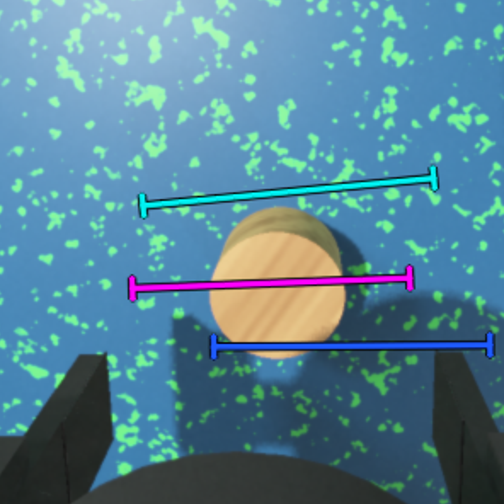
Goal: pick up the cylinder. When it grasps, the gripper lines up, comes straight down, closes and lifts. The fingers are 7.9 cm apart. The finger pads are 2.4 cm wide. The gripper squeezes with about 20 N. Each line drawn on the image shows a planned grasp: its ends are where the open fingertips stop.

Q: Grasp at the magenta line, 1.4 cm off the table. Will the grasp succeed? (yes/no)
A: yes
